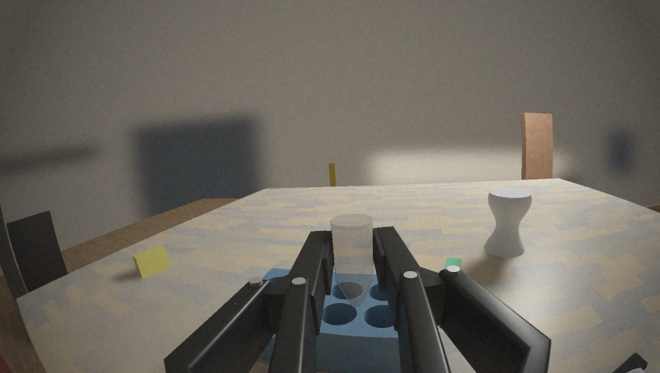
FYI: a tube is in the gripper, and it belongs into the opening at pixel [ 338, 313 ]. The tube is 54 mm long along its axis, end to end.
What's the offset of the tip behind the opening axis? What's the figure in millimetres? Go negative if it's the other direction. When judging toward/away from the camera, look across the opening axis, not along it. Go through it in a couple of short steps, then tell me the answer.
Tip at (355, 304), opening at (338, 313)
Gap along the axis ≈ 20.9 mm
Pushed straight in, it lands at (356, 329)
Its miss has a component of 17.5 px toward the viewer
Scale that way ≈ 0.94 px/mm
Offset = 17.5 / 0.94 = 18.6 mm
Final answer: -18.6
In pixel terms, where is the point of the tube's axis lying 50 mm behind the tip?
(351, 227)
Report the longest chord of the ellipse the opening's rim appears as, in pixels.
37 px
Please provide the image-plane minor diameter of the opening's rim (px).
22 px
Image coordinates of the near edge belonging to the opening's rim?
(338, 325)
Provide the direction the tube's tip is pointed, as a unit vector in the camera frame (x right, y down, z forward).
[0.07, 0.99, 0.15]
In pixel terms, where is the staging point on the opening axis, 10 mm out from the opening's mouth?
(337, 302)
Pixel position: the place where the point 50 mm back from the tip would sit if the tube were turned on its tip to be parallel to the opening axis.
(351, 227)
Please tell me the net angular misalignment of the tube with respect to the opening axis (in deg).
0°
